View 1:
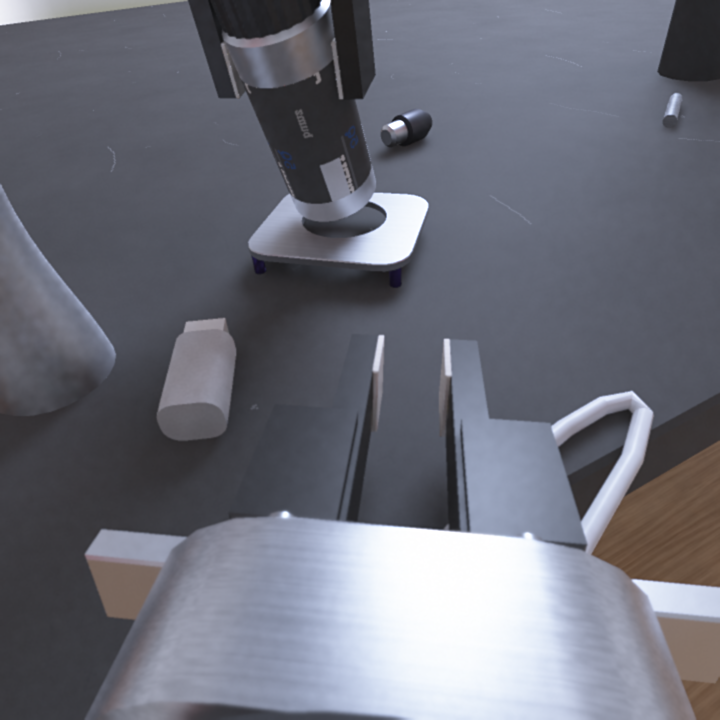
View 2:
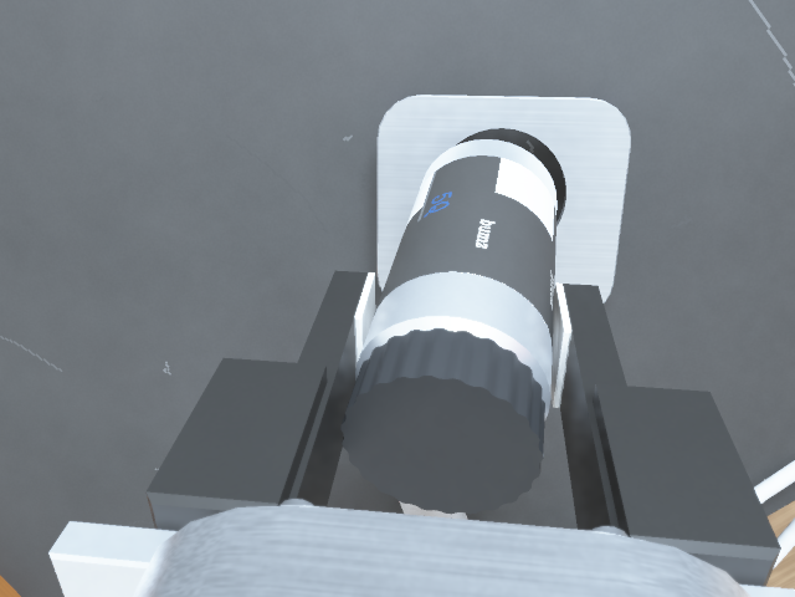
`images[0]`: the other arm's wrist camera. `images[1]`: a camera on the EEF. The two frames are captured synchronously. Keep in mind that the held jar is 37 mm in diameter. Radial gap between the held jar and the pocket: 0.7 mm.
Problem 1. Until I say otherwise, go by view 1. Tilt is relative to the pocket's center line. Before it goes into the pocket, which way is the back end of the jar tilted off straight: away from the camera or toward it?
The back end is tilted 15° toward the camera.
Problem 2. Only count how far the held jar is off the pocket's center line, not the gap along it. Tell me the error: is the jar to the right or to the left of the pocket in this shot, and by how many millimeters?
To the left, 2.9 millimeters
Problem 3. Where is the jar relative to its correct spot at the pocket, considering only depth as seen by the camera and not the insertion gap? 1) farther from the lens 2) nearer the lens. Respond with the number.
1
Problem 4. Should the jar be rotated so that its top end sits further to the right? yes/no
yes
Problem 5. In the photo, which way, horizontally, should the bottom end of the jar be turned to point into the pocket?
Left
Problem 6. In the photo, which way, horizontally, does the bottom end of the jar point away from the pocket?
Right
